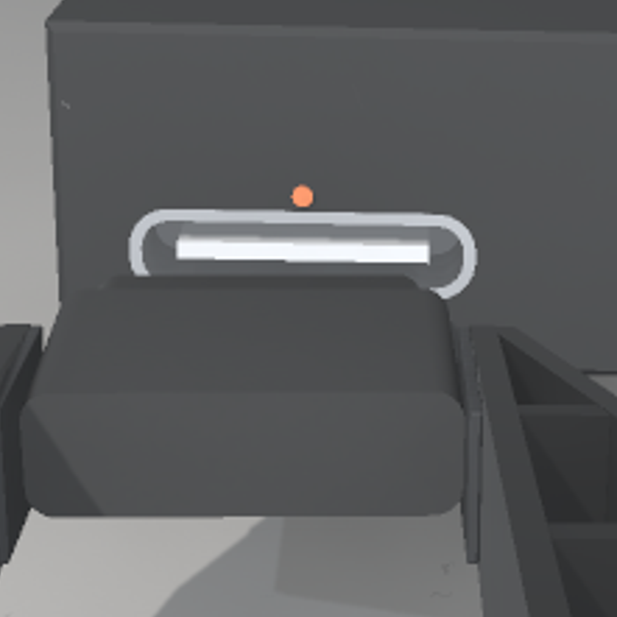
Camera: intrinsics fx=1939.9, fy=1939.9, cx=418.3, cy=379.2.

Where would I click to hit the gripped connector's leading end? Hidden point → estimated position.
[260, 302]
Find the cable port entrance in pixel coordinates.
[302, 254]
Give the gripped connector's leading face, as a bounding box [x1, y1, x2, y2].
[97, 273, 421, 331]
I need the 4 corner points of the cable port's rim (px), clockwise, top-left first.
[141, 220], [463, 226], [461, 289], [143, 282]
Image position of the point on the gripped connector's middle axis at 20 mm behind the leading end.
[251, 383]
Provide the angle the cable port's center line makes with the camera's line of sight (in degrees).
18.9
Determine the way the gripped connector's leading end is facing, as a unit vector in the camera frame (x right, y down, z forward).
[-0.04, -0.39, 0.92]
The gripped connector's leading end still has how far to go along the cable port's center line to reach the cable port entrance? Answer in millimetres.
7 mm
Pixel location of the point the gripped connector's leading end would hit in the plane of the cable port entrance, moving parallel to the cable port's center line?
[265, 278]
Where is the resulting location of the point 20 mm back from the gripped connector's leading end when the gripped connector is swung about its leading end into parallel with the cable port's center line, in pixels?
[243, 382]
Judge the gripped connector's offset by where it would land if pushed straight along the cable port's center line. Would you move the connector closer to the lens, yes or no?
Yes
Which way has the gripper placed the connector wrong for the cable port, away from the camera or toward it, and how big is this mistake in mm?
Away from the camera, 3 mm.
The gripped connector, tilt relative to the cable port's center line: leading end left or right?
left
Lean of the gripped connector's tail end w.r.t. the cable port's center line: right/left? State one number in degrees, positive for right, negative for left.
2.0
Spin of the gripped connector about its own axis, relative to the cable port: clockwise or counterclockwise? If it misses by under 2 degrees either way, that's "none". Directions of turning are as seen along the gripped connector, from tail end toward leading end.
none
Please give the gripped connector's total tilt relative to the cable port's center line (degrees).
2.0
